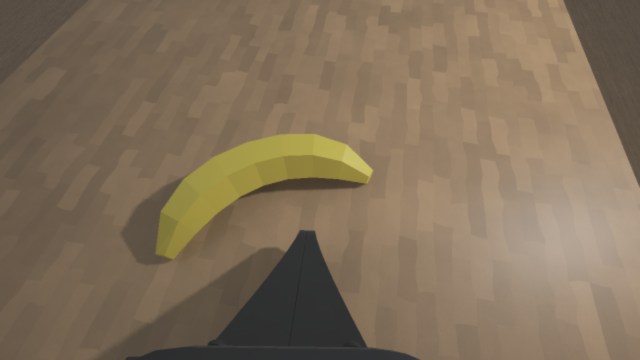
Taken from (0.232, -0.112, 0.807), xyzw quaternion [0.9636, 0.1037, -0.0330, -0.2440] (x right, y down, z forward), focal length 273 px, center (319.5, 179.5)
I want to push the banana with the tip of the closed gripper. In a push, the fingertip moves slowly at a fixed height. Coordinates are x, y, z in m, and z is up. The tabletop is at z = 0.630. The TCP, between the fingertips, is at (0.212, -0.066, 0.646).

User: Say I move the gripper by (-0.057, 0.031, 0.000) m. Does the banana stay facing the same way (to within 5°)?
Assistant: No

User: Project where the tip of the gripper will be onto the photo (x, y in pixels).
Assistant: (237, 174)

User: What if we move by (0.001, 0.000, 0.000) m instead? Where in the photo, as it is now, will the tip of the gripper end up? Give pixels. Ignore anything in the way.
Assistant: (308, 235)
